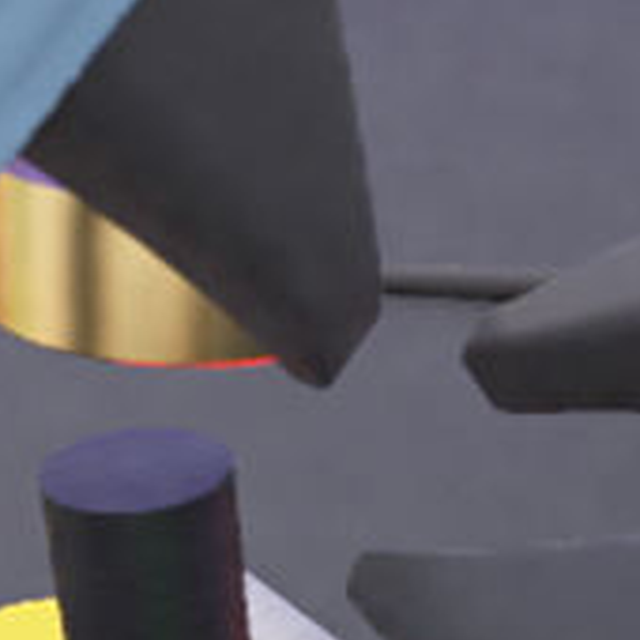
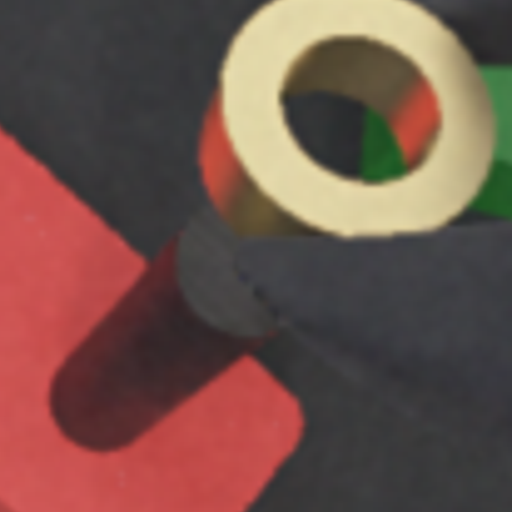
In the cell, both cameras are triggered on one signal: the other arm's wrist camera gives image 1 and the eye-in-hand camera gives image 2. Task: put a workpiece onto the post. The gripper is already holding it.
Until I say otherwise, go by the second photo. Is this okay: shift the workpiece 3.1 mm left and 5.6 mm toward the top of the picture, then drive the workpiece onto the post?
No. That move goes the wrong way. Swing the workpiece's tail end 7 degrees right and 5 degrees toward the bottom of the picture, pivoting on its leading end. Shift the workpiece 3.1 mm left and 5.6 mm toward the bottom of the picture. Then push it straight on.
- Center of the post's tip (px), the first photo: (136, 468)
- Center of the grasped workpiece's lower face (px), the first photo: (172, 309)
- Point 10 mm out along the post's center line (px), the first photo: (118, 327)
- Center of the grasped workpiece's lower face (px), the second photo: (331, 161)
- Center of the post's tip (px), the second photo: (244, 266)
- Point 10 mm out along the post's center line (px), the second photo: (282, 230)
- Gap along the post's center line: 13.0 mm
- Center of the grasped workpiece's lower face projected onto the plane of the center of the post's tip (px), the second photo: (278, 212)
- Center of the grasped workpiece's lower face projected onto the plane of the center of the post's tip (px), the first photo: (193, 498)
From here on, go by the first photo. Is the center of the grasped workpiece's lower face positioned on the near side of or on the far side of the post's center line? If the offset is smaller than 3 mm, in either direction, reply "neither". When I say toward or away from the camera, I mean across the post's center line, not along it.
Near side
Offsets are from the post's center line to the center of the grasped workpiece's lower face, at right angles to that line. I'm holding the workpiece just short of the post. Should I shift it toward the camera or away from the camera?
I should shift it away from the camera.
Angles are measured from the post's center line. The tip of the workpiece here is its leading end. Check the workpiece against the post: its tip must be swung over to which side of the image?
Right
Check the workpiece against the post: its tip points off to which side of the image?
Left
